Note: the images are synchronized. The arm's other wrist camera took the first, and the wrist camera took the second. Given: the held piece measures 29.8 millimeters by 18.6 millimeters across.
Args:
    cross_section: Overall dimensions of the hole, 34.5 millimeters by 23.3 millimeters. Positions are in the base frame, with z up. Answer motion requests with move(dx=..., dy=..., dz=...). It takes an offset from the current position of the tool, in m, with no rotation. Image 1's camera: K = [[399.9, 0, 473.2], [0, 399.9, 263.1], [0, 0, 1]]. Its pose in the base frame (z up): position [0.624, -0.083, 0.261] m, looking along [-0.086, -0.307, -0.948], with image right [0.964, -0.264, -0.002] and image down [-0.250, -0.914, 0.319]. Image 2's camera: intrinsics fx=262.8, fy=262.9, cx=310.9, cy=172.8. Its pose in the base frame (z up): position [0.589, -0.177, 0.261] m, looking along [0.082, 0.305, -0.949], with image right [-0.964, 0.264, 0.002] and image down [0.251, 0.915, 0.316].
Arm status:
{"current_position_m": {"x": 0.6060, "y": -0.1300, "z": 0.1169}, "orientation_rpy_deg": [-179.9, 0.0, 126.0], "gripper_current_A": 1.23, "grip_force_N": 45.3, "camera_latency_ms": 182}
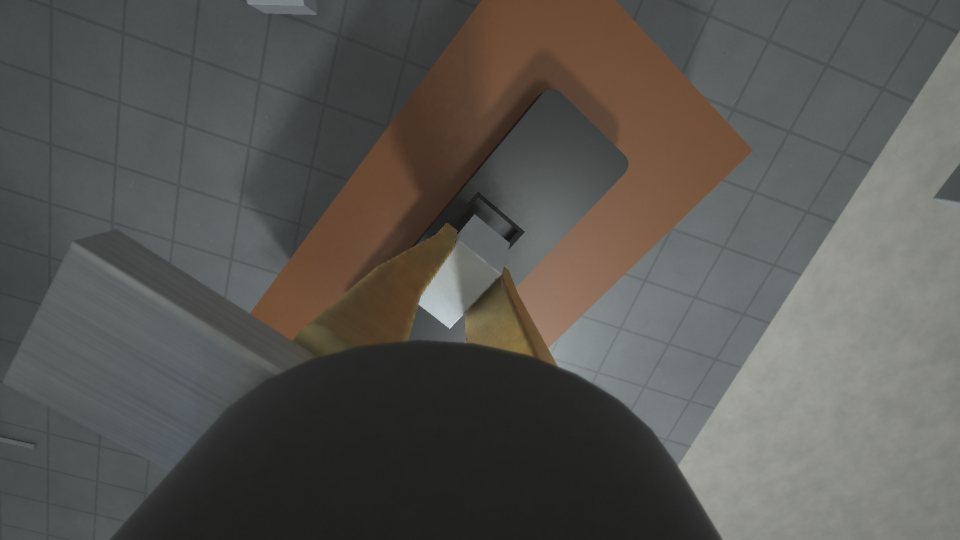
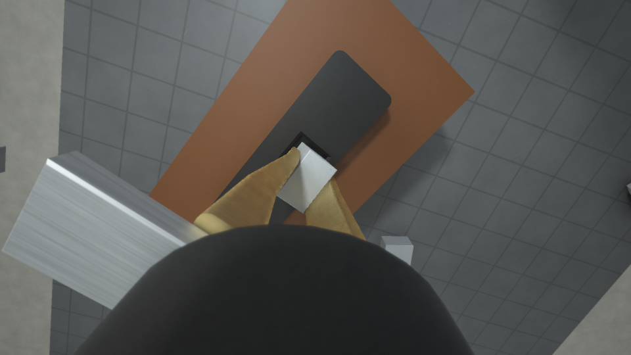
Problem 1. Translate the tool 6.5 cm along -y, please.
move(dx=0.0000, dy=-0.0650, dz=0.0000)

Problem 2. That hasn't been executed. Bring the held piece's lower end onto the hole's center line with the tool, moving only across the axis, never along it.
move(dx=0.0013, dy=0.0006, dz=0.0000)
